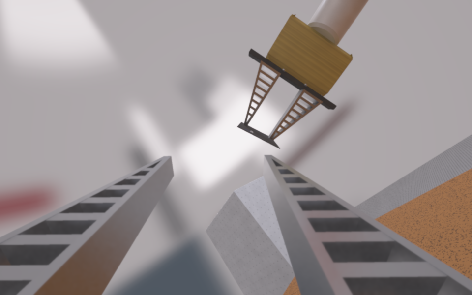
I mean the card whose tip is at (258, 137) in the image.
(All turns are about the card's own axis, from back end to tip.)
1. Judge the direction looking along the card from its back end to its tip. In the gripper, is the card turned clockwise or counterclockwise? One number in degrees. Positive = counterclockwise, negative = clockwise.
-5
